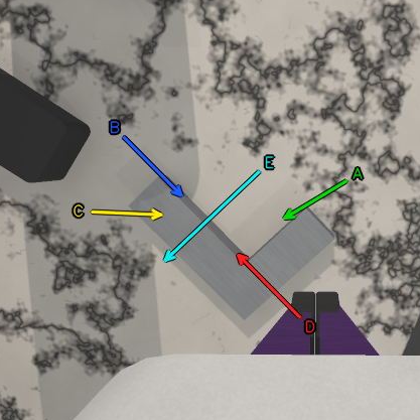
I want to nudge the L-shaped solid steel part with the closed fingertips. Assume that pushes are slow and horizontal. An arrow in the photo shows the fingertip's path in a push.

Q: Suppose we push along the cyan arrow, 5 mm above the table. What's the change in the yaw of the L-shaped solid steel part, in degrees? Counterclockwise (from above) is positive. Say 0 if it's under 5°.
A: 44
